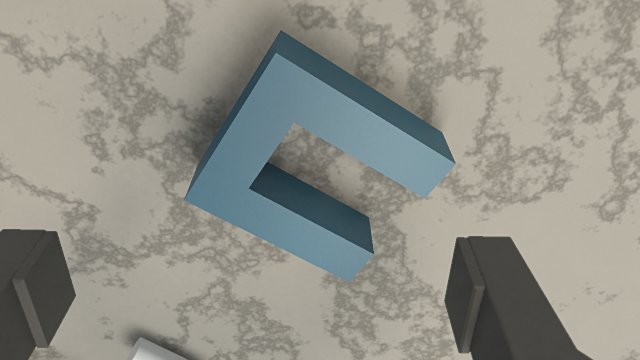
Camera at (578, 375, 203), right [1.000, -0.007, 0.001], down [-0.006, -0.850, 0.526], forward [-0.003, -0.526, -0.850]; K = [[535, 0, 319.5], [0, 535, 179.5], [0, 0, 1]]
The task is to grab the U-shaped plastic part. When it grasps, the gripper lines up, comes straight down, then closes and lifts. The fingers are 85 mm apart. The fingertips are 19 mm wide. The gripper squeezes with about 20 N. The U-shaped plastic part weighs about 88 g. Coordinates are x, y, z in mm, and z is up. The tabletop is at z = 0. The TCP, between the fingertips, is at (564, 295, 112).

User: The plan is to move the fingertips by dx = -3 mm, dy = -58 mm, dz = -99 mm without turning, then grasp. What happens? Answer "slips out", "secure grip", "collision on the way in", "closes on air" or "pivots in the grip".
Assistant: secure grip

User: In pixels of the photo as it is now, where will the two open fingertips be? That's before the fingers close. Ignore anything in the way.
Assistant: (185, 217) and (380, 220)

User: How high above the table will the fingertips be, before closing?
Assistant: 13 mm

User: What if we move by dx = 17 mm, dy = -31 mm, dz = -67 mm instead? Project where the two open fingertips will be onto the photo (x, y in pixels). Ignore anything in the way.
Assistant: (211, 206) and (447, 210)
